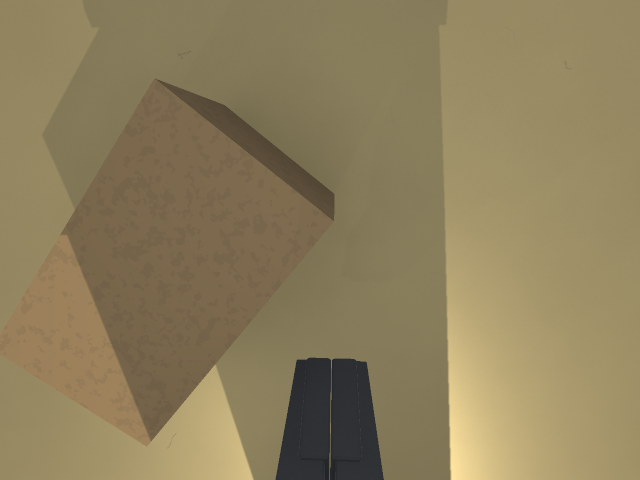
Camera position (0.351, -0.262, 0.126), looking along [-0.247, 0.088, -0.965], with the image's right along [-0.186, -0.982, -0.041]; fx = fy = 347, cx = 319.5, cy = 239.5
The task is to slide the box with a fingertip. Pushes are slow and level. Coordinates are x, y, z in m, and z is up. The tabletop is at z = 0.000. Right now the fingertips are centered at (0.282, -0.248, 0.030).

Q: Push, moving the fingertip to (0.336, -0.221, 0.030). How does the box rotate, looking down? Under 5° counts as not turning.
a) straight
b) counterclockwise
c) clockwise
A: b

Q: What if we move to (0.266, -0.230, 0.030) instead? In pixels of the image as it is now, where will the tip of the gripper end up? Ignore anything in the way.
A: (287, 422)
